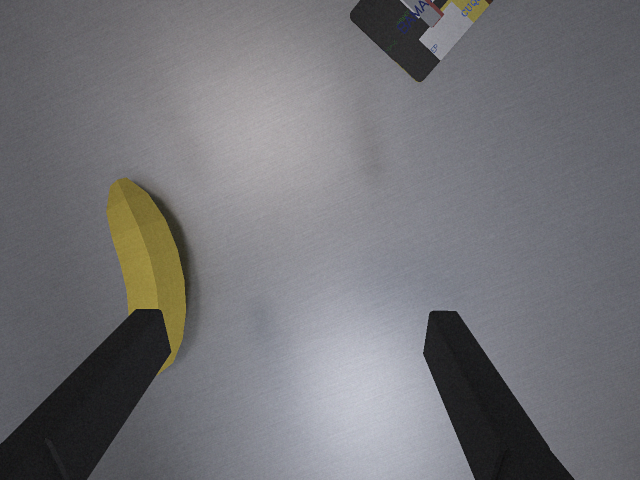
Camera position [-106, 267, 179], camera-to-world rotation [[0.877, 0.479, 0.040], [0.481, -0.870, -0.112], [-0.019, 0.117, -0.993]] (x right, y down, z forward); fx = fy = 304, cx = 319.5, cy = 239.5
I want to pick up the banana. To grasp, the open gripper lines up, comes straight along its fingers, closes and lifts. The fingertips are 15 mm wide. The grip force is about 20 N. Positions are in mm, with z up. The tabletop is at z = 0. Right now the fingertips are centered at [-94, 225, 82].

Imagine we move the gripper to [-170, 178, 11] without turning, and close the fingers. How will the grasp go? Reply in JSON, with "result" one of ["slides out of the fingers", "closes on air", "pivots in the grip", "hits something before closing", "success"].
{"result": "success"}
